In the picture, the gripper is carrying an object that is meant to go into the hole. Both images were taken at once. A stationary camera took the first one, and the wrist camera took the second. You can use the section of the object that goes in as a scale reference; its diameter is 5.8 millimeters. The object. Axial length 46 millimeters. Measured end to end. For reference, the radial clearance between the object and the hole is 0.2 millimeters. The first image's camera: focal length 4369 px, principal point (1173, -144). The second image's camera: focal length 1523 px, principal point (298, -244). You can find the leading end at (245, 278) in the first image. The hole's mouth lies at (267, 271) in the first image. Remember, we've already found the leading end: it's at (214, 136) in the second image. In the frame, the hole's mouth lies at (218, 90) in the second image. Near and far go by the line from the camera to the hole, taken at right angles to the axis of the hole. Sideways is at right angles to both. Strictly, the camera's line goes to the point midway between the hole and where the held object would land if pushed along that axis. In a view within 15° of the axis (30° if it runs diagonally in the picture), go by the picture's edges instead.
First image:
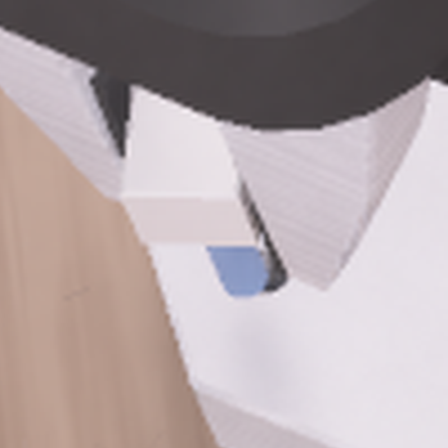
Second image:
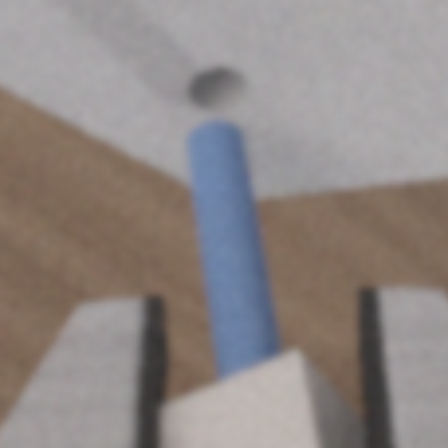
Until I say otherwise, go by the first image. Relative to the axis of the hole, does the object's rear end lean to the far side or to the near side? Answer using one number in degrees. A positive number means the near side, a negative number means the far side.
5

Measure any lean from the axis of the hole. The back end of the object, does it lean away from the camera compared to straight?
No

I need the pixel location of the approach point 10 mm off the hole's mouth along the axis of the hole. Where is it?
(253, 236)

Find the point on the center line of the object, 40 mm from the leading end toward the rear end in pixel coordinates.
(193, 159)

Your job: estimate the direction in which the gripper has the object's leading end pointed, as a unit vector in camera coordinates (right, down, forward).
[-0.04, 0.43, 0.90]

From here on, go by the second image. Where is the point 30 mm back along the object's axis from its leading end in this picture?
(259, 418)

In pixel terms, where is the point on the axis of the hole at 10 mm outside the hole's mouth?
(224, 166)

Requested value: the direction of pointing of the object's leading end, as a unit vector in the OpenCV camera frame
[-0.17, -0.59, 0.79]

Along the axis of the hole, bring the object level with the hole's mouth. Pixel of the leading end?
(212, 112)

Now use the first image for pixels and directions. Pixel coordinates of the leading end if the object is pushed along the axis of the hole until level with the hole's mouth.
(249, 289)

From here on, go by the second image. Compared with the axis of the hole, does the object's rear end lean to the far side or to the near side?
far side

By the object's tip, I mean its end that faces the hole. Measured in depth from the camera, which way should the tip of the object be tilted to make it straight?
Away from the camera
